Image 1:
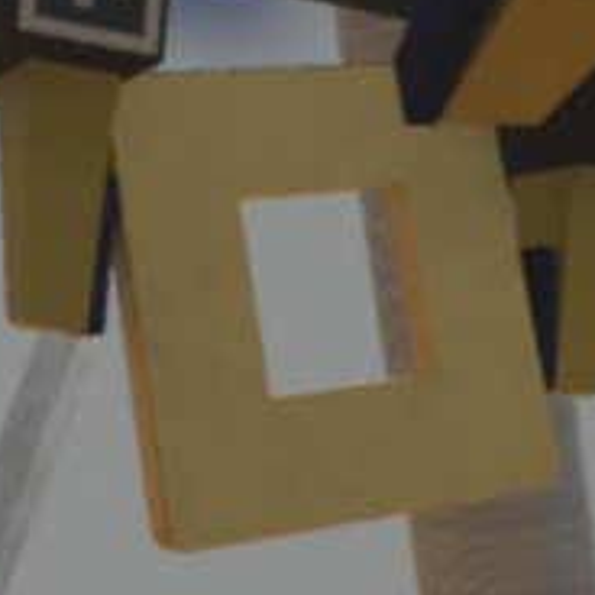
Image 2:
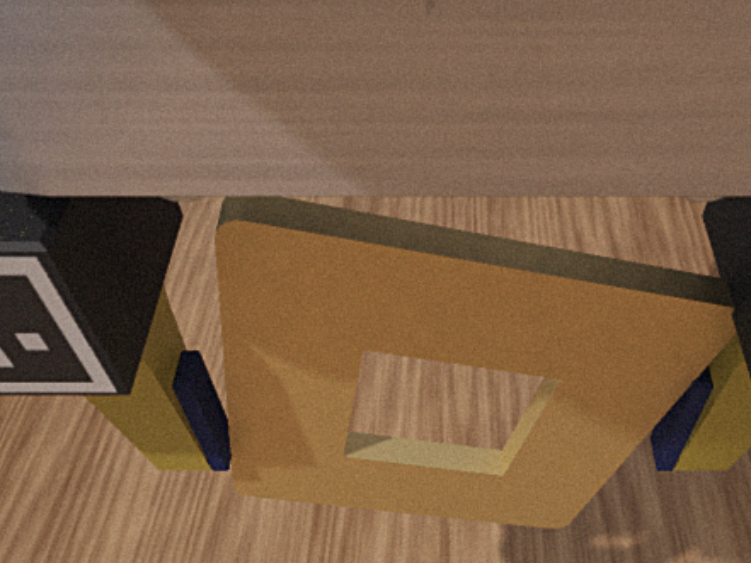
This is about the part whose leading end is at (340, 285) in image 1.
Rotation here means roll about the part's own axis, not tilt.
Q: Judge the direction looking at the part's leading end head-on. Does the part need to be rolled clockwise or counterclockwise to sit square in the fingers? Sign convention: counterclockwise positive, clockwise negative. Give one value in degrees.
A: -12.6
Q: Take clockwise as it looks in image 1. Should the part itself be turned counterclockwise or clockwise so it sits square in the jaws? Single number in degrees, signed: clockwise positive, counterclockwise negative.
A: 12.6
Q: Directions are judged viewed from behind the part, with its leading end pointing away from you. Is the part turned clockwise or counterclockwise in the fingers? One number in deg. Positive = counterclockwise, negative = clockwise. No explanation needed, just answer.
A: -12.6
